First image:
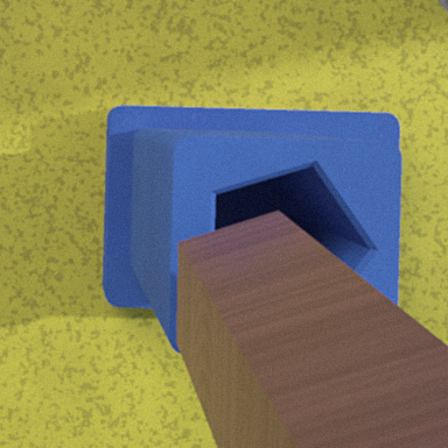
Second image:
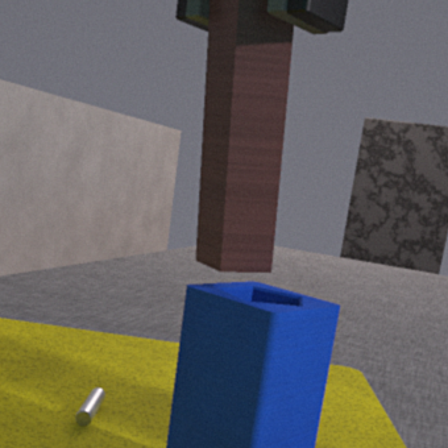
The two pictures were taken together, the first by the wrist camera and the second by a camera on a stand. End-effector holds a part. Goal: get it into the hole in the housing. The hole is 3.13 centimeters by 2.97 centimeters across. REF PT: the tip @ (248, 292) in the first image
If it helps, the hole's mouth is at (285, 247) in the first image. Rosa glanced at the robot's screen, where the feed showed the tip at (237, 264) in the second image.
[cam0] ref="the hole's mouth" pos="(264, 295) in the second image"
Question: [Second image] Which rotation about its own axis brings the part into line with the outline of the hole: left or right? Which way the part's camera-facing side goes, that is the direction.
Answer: left

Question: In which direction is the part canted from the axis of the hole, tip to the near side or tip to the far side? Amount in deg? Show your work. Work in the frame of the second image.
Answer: If it were straight, the part would be seen about 82° from end-on
It's seen about 78° from end-on
Its tail end leans 82 - 78 = 4° to the near side, so its tip points to the far side
Answer: 4° to the far side

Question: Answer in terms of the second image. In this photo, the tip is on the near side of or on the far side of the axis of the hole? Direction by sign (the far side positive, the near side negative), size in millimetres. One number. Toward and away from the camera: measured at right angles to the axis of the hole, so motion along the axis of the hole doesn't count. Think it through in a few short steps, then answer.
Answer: The second image: tip at (237, 264), hole at (264, 295)
The first image: tip at (248, 292), hole at (285, 247)
Let g be the gap along the axis, d the offset away from the second image's camera, and s the offset to the right in the second image
s ≈ -11.3 mm
In the second image it looks 9.7 mm out along the axis: 0.98 g + 0.18 d = 9.7
In the first image it looks -1.5 mm out along the axis: 0.33 g - 0.88 d + 0.36 s = -1.5
Solving: g = 9.8 mm, d = 0.7 mm
Answer: +0.7

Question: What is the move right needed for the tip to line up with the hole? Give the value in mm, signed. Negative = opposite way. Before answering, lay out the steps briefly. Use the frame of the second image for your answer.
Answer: Tip at (237, 264), hole at (264, 295)
Gap along the axis ≈ 9.8 mm
Pushed straight in, it lands at (233, 290)
Its miss has a component of 30.5 px left
Scale that way ≈ 2.71 px/mm
Offset = 30.5 / 2.71 = 11.3 mm
Answer: +11.3

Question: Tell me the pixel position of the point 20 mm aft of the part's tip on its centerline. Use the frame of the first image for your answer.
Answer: (281, 336)

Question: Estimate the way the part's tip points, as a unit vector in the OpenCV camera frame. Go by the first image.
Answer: [0.00, -0.10, 0.99]

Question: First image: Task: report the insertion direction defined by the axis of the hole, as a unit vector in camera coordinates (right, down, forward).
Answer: [0.00, 0.00, 1.00]

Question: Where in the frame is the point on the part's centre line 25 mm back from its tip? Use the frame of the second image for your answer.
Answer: (242, 195)

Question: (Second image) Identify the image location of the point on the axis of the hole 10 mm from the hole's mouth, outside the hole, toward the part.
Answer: (268, 268)

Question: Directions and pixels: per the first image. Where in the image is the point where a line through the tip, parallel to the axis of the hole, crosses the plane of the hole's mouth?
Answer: (235, 280)

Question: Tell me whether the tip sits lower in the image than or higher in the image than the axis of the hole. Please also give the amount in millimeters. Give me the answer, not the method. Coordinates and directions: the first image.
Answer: 6.2 mm lower
